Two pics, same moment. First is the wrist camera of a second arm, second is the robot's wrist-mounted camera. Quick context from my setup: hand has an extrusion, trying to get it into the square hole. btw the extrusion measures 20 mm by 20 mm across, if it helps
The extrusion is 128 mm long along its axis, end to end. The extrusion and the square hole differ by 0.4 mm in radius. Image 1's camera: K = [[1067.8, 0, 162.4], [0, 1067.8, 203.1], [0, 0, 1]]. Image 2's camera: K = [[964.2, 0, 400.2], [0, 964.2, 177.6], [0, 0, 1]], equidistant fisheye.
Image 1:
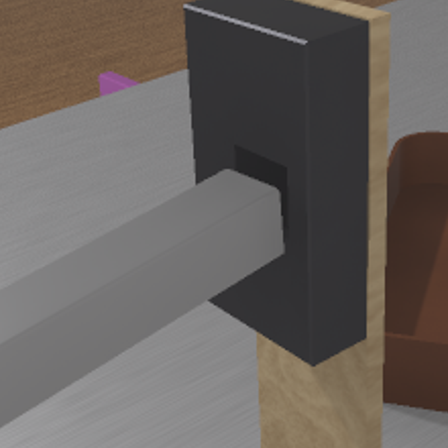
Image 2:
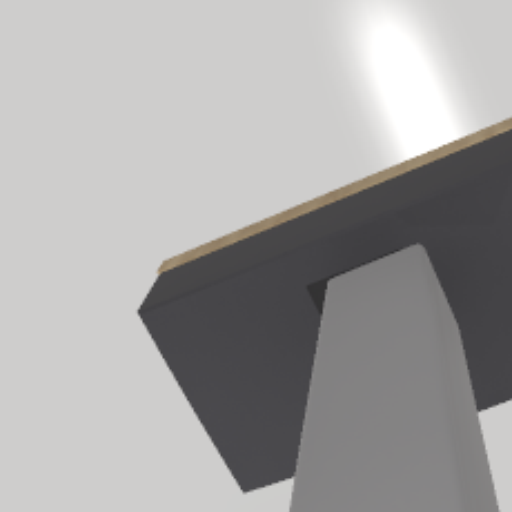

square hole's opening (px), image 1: (261, 191)
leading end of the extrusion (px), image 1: (254, 211)
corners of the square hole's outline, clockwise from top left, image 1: (234, 144), (287, 167), (288, 239), (237, 213)
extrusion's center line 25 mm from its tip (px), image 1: (184, 251)
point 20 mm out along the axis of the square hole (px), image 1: (202, 215)
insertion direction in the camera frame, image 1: [0.80, -0.32, 0.50]
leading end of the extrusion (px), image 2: (393, 307)
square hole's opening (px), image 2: (375, 311)
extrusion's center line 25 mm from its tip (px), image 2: (395, 355)
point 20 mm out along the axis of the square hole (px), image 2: (372, 359)
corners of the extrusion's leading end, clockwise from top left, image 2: (324, 281), (421, 241), (461, 332), (366, 370)
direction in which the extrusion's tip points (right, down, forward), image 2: [-0.02, -0.20, 0.98]
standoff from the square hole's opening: 3.5 mm
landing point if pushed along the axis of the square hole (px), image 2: (393, 300)
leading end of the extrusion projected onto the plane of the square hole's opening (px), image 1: (264, 206)

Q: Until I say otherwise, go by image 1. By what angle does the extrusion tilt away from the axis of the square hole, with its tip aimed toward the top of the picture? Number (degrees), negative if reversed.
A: 6

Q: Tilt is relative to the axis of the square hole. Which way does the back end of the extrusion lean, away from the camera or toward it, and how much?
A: Toward the camera, 2 degrees.

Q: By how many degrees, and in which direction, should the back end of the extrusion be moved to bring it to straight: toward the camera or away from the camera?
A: 2°, away from the camera

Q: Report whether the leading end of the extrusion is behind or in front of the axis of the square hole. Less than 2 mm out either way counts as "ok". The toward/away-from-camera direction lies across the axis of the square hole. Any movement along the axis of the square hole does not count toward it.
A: ok

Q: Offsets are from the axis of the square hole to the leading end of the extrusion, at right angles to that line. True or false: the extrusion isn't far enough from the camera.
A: False

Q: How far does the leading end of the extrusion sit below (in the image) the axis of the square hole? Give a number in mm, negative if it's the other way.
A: 4.1

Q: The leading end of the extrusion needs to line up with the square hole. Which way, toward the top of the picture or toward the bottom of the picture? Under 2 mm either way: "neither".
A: up
